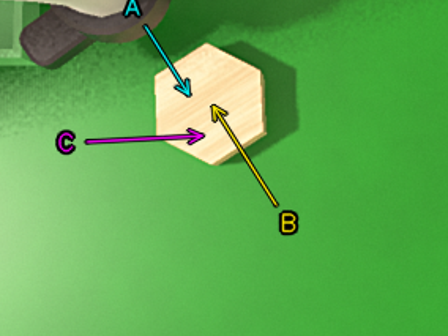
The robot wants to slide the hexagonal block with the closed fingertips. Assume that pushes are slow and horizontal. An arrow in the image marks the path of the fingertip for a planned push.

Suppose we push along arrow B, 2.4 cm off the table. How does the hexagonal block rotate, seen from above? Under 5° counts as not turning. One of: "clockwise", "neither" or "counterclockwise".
neither
